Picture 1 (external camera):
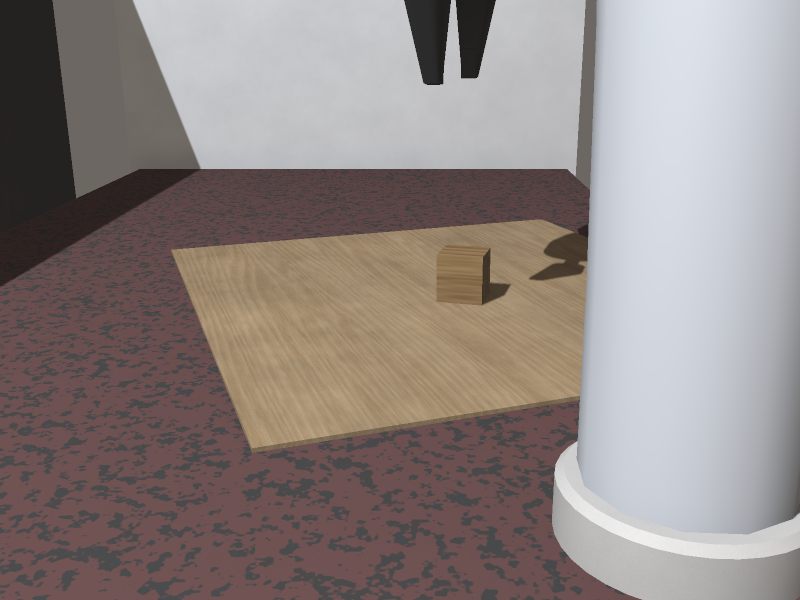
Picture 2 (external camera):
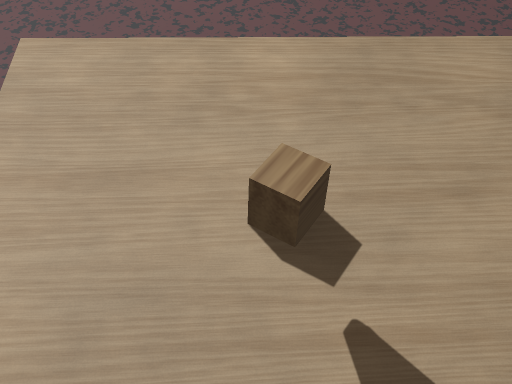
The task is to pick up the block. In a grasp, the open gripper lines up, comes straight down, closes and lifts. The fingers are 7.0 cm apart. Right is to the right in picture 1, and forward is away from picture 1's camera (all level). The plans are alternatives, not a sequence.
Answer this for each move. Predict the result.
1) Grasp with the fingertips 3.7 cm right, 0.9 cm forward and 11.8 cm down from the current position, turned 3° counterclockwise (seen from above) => The fingers miss it, and close on air.
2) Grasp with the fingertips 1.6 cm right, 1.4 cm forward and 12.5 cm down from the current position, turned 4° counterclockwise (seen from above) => It's held firmly, and lifts cleanly.
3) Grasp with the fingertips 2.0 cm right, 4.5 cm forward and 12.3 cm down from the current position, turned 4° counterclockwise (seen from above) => A finger hits the block on the way in.
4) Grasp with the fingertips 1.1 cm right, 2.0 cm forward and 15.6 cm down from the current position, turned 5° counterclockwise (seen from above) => A finger hits the table on the way in.
